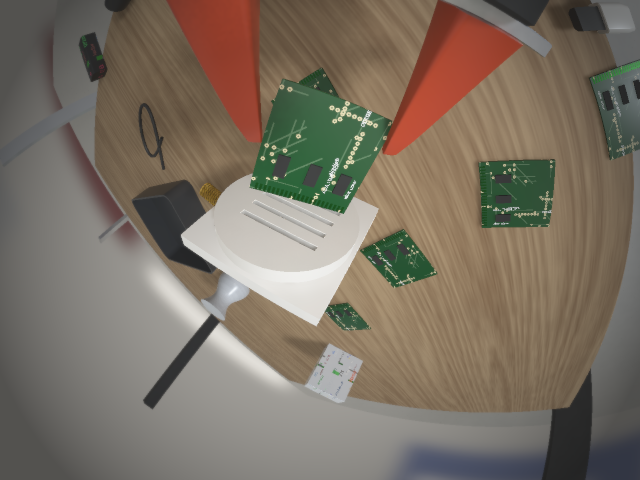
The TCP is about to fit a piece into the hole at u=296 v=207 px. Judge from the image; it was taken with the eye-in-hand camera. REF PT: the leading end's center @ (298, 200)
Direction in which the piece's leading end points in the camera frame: [-0.37, 0.67, 0.65]
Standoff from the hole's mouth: 25 mm
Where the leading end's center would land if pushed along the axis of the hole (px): (292, 235)
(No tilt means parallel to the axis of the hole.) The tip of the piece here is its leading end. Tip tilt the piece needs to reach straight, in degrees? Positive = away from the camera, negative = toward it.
+5°
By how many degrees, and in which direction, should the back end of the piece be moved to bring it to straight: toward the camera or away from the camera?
5°, toward the camera
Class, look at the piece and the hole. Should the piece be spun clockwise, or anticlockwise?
clockwise
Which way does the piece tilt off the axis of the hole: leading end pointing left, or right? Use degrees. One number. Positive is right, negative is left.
-11
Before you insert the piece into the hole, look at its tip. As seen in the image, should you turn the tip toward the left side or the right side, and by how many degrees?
The right side, 11 degrees
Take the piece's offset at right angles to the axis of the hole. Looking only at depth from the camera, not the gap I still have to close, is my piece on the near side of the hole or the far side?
It's on the near side.
